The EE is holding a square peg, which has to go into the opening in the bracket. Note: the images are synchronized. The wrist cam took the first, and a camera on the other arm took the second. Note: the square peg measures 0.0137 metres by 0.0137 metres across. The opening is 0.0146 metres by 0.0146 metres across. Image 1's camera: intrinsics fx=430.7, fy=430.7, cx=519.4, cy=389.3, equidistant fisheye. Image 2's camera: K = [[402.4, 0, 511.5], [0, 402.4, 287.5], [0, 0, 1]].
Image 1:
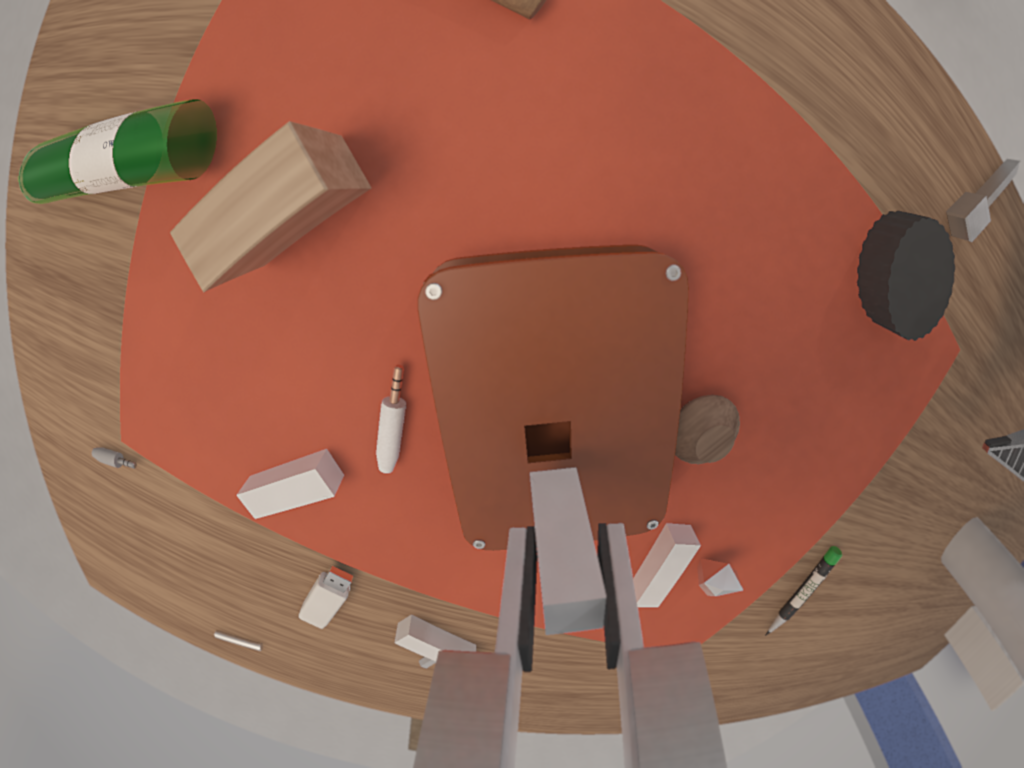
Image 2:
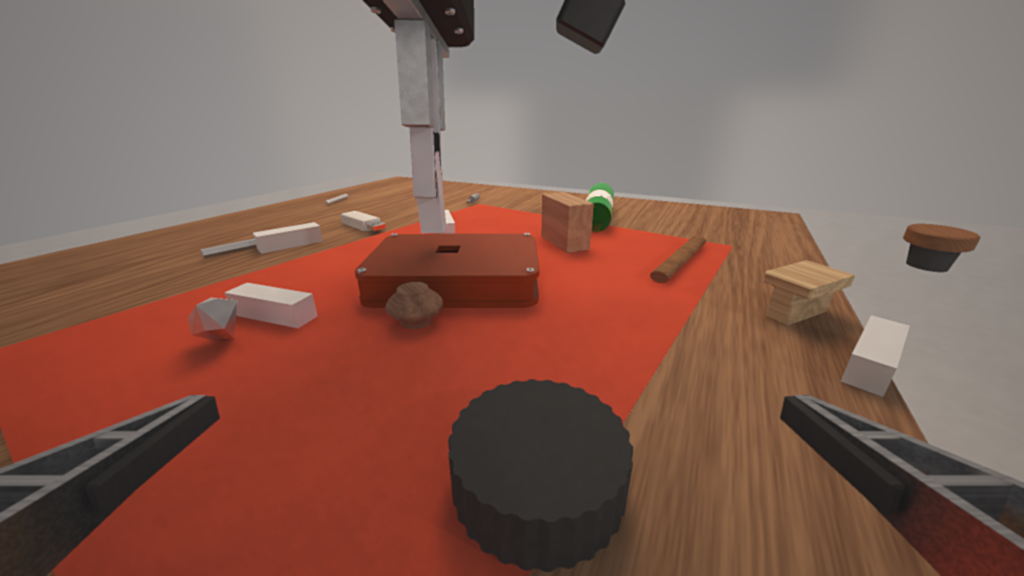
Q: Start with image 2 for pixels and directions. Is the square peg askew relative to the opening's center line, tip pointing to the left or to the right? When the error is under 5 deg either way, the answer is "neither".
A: neither
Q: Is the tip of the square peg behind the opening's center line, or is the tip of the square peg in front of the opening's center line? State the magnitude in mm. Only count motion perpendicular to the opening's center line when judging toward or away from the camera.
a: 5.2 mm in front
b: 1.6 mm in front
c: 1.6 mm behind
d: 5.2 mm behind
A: c
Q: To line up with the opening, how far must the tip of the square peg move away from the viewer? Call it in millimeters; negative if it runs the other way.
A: -1.6
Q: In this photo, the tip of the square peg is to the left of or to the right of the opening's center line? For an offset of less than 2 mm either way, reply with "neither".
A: Left
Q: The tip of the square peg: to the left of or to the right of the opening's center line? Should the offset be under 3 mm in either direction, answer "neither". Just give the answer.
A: Left
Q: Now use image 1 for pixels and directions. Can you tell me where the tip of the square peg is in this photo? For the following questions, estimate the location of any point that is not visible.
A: (553, 487)
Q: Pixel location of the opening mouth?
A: (548, 442)
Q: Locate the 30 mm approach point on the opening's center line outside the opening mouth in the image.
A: (560, 505)
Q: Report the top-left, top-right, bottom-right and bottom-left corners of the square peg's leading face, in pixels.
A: (529, 472), (576, 467), (576, 501), (533, 505)
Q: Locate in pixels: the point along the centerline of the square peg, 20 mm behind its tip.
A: (561, 535)
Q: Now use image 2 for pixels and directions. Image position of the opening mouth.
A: (448, 248)
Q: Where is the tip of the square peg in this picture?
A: (434, 229)
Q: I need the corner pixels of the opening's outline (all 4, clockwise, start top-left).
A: (438, 245), (460, 245), (458, 252), (434, 252)
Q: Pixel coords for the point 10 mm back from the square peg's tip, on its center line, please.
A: (432, 214)
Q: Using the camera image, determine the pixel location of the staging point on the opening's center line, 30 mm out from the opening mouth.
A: (444, 202)
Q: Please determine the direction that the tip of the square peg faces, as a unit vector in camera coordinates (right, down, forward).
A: [0.04, 0.91, 0.42]
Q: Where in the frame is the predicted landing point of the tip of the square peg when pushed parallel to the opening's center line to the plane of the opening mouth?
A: (435, 248)
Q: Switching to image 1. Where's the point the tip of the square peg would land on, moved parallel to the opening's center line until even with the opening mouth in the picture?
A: (549, 462)
